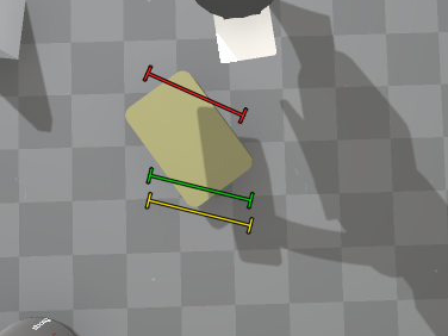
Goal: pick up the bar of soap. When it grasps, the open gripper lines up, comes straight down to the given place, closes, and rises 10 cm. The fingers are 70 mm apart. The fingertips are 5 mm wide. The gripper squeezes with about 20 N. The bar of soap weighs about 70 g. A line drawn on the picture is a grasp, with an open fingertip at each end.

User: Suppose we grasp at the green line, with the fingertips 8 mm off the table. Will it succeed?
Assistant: No
